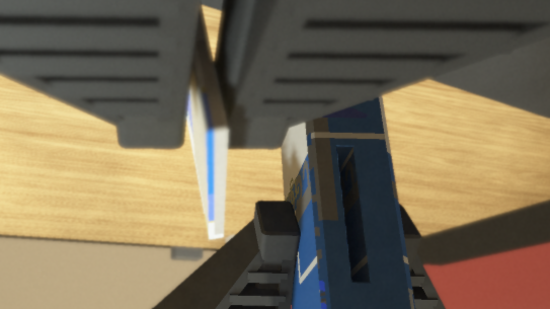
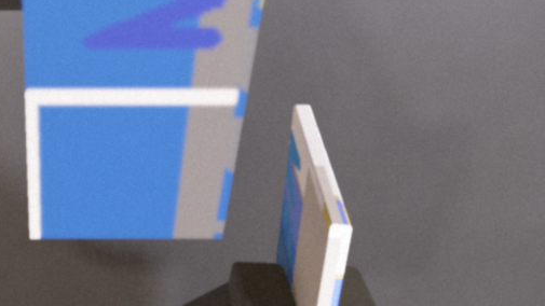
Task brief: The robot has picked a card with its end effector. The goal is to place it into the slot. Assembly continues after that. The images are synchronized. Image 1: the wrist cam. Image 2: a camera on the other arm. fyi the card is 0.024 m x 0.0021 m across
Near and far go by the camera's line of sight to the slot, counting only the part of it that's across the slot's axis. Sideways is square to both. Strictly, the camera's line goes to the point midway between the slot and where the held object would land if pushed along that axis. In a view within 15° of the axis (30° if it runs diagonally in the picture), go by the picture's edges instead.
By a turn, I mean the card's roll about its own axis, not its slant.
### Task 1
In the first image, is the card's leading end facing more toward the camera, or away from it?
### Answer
away
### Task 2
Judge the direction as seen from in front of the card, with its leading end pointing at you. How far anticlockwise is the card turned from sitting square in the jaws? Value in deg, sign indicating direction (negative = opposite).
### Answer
-7.8
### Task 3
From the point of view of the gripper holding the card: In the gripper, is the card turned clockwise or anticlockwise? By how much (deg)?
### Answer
7.8° anticlockwise
